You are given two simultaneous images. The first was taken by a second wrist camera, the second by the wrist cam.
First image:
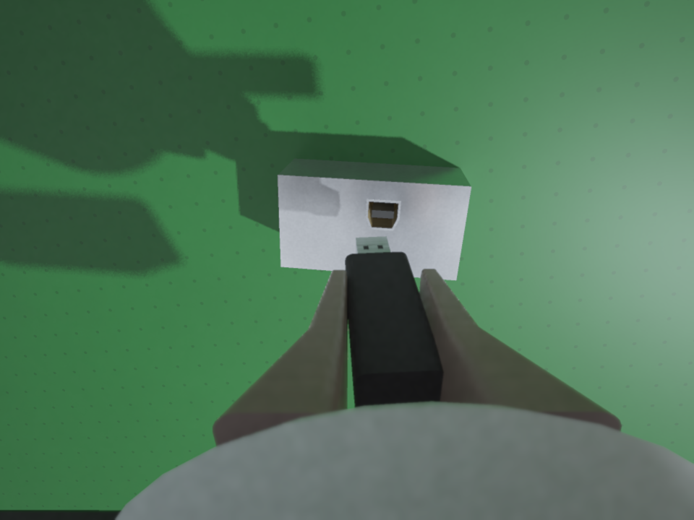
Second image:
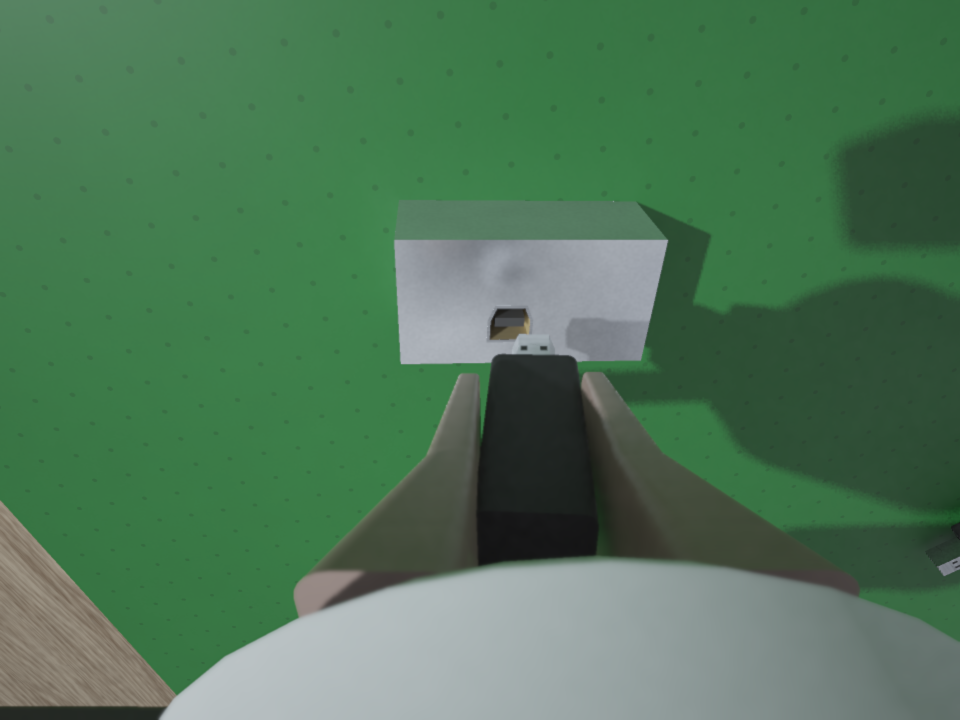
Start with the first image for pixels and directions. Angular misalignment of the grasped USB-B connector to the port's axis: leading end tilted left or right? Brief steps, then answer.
Leading end at (370, 248)
30 mm back along its center line: (385, 322)
If it were straight, that would be at (362, 309)
The difference has a component of 23.4 px right
At about 5.03 px/mm, that's 23.4 / 5.03 = 4.7 mm
Its rear end leans asin(4.7 / 30) = 9° that way, so its leading end points left
=> Left

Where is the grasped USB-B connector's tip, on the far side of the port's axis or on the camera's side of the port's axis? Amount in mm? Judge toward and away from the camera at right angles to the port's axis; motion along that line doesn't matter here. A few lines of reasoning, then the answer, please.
The first image: leading end at (370, 248), port at (382, 215)
The second image: leading end at (533, 350), port at (510, 324)
Let g be the gap along the axis, d the offset away from the first image's camera, and s the offset to the right in the first image
s ≈ -2.2 mm
In the first image it looks 8.9 mm out along the axis: 0.33 g + 0.94 d + 0.03 s = 8.9
In the second image it looks 5.9 mm out along the axis: 0.53 g - 0.81 d - 0.23 s = 5.9
Solving: g = 16.1 mm, d = 3.9 mm
=> Far side, 3.9 mm

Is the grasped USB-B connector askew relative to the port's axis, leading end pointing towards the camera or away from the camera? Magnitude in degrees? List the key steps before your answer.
If it were straight, the grasped USB-B connector would be seen about 24° from end-on
It's seen about 30° from end-on
Its rear end leans 30 - 24 = 6° away from the camera, so its leading end points towards the camera
=> Towards, 6°
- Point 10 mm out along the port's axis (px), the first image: (381, 227)
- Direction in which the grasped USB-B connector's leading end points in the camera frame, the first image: [-0.05, -0.51, 0.86]
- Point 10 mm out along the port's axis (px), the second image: (515, 350)
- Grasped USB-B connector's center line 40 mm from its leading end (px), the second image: (533, 496)
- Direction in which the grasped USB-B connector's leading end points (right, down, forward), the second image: [0.08, -0.48, 0.87]
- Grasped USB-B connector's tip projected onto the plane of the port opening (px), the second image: (522, 308)
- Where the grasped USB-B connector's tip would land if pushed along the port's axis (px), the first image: (373, 226)

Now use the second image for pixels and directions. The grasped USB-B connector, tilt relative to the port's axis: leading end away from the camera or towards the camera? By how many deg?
Away, 8°

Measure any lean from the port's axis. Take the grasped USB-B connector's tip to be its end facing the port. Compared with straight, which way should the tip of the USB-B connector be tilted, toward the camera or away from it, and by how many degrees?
Toward the camera, 8°
